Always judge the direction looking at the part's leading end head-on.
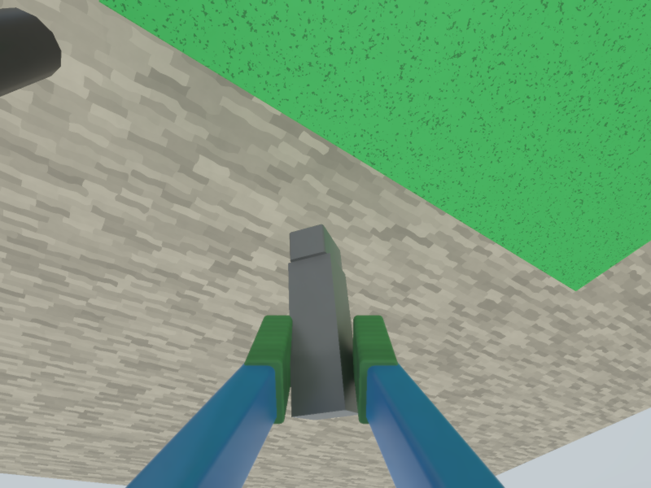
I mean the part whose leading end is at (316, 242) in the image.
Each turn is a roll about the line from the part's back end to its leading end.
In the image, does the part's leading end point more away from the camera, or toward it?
Away
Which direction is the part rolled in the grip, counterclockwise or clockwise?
Clockwise
